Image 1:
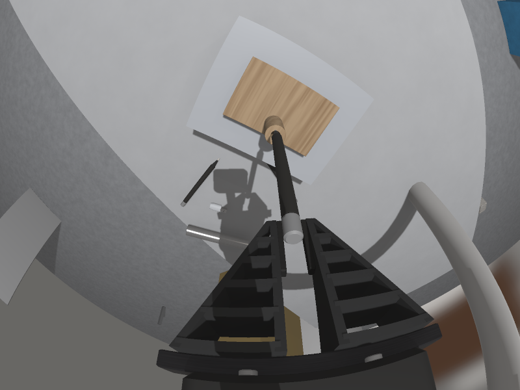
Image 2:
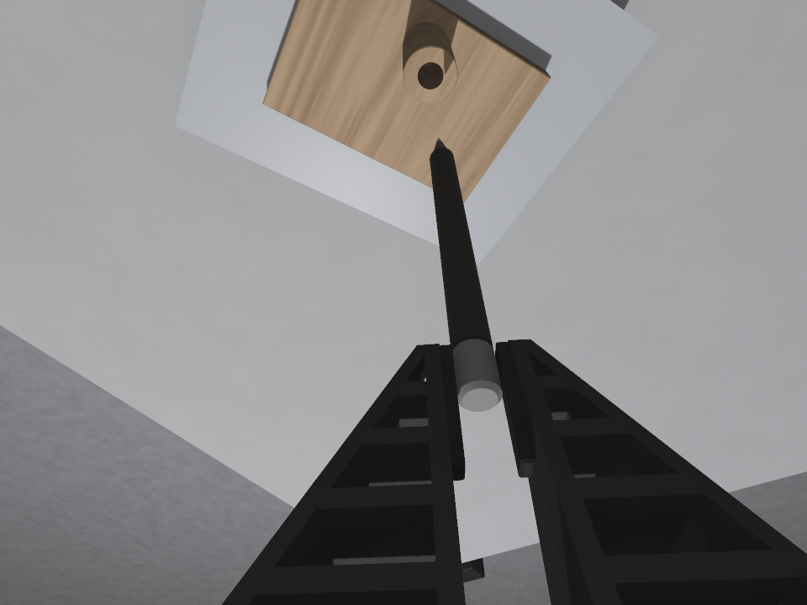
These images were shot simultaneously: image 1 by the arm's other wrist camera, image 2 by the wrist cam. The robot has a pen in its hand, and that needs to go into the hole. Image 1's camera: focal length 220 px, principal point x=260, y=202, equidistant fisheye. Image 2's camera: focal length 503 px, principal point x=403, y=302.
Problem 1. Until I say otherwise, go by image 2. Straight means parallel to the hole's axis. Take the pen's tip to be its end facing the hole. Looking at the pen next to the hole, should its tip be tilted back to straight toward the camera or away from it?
Its tip should be tilted back toward the camera.
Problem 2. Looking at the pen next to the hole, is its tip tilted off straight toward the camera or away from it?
Its tip is tilted off away from the camera.
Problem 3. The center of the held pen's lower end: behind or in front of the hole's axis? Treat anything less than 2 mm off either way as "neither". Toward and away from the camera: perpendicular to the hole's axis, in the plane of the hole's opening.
Behind
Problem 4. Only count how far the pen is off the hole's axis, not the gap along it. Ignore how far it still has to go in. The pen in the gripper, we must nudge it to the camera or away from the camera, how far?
To the camera, 15.2 mm.
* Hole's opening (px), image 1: x=275, y=135
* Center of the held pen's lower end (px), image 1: x=275, y=129
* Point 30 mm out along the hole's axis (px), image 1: x=277, y=145
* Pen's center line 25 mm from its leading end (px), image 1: x=277, y=140
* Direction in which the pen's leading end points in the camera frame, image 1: [0.00, -0.63, 0.78]
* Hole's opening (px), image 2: x=430, y=76
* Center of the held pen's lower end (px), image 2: x=438, y=139
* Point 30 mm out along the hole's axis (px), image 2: x=434, y=101
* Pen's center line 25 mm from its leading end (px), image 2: x=442, y=165
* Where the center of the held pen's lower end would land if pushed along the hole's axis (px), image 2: x=434, y=112
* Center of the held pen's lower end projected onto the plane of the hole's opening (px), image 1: x=273, y=121
